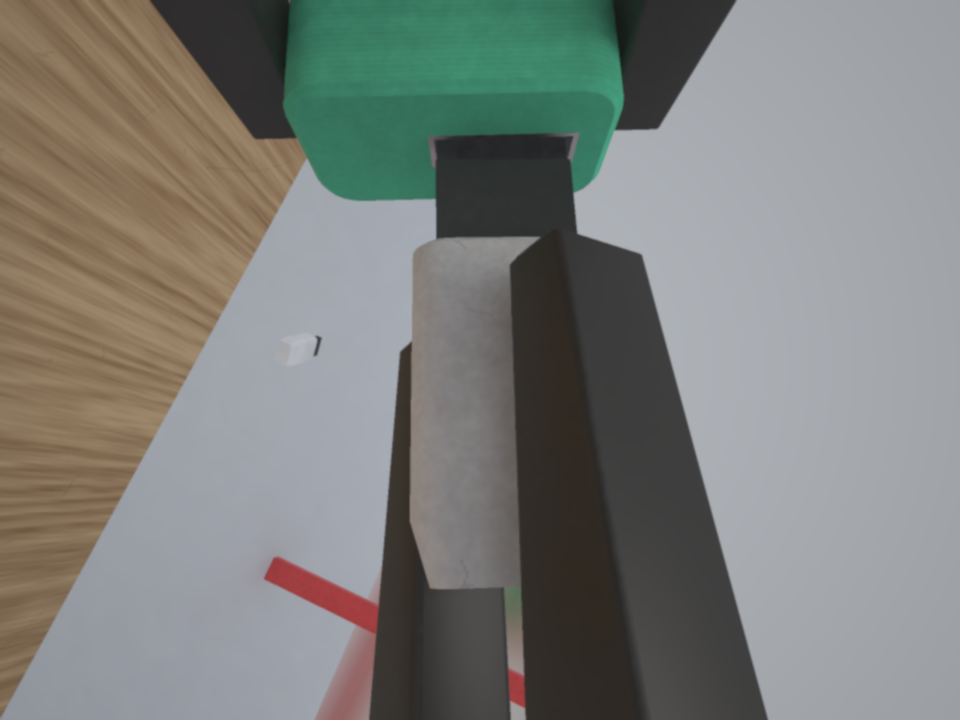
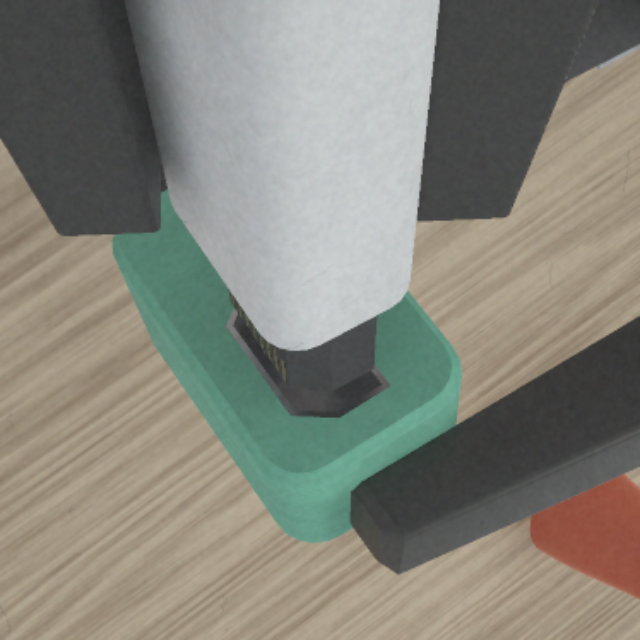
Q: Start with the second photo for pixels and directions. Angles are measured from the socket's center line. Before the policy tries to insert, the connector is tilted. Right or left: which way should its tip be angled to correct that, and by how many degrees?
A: Right, 4 degrees
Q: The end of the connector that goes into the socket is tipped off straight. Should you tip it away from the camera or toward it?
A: away
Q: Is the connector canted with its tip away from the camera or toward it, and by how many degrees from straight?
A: Tip toward the camera, 2°
